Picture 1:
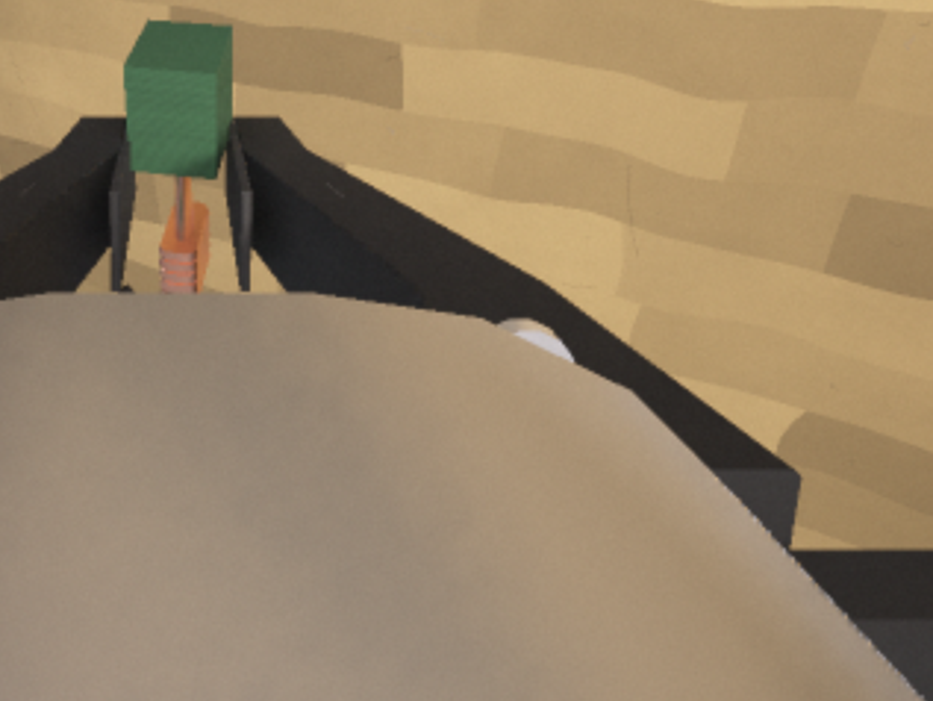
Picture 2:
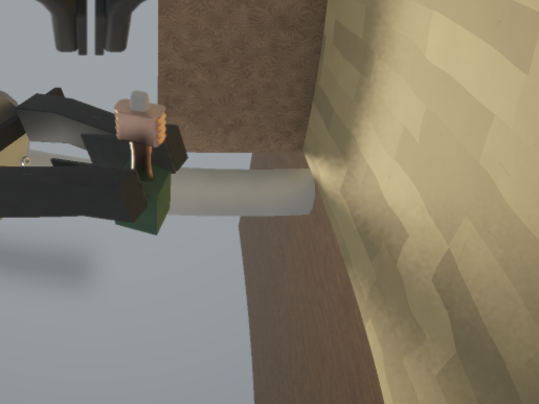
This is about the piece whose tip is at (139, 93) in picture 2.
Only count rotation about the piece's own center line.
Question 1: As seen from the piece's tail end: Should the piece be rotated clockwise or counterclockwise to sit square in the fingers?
Counterclockwise
